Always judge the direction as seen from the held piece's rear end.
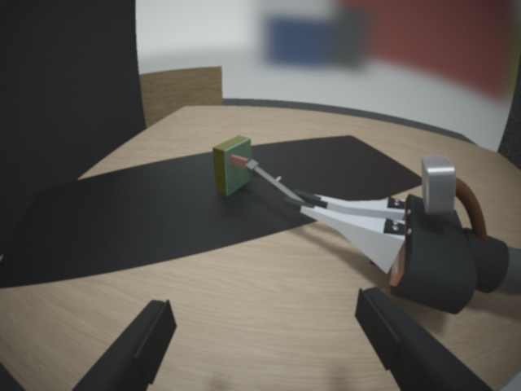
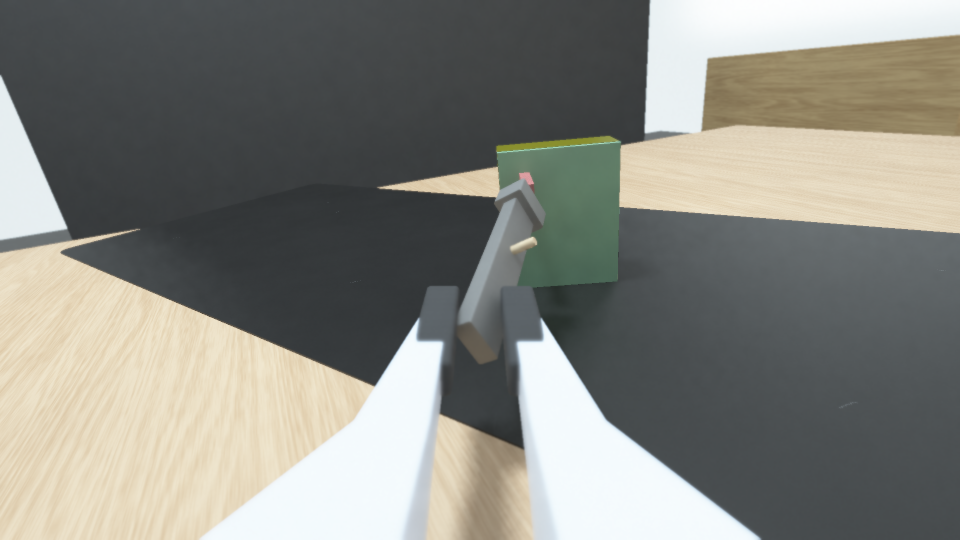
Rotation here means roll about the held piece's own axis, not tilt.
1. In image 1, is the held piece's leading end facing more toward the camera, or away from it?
away
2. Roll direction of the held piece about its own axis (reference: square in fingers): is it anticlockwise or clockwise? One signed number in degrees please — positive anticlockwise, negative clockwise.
33
